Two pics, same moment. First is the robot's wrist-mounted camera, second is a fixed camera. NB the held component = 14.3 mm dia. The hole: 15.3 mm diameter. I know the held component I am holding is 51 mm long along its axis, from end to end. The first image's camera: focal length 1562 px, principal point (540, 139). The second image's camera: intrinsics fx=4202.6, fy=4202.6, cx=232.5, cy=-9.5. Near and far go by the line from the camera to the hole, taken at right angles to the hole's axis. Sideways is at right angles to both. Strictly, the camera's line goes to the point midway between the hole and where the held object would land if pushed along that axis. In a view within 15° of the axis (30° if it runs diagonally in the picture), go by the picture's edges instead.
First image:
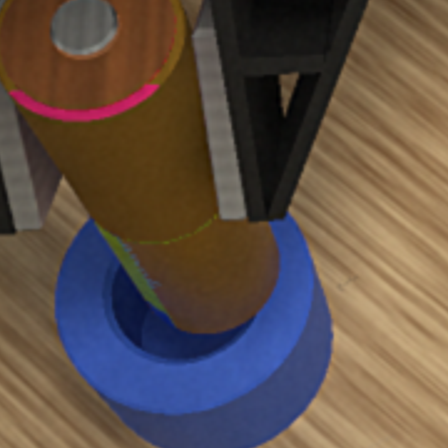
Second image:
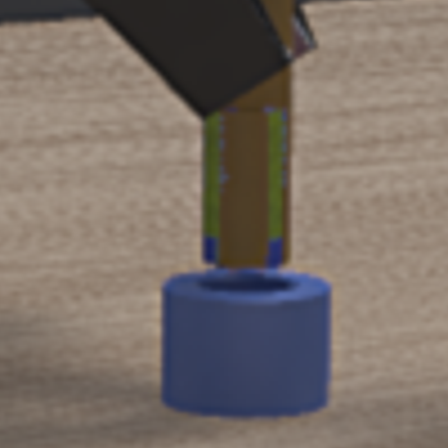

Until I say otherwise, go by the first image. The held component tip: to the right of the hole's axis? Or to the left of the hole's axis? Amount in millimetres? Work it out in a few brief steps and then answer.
Bottom at (210, 268), hole at (183, 286)
Gap along the axis ≈ 2.6 mm
Pushed straight in, it lands at (215, 277)
Its miss has a component of 32.4 px right
Scale that way ≈ 9.87 px/mm
Offset = 32.4 / 9.87 = 3.3 mm
Answer: right, 3.3 mm
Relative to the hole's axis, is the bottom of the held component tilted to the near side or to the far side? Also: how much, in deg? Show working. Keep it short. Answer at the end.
Bottom at (210, 268)
50 mm back along its center line: (87, 31)
If it were straight, that would be at (87, 32)
The difference has a component of 0.7 px to the far side
At about 11.66 px/mm, that's 0.7 / 11.66 = 0.1 mm
Its top leans asin(0.1 / 50) = 0° that way
Answer: 0°
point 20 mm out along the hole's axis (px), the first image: (140, 213)
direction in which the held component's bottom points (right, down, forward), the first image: [-0.01, 0.42, 0.91]
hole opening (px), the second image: (246, 283)
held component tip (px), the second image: (245, 263)
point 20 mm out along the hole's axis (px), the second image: (248, 158)
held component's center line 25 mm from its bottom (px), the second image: (247, 107)
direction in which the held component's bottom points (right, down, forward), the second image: [-0.01, 0.99, 0.12]
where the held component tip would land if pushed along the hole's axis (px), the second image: (245, 279)
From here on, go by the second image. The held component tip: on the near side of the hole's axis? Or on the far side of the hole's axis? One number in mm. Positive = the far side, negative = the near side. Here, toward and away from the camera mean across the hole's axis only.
3.4
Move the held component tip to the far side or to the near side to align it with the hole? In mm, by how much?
near side, 3.4 mm
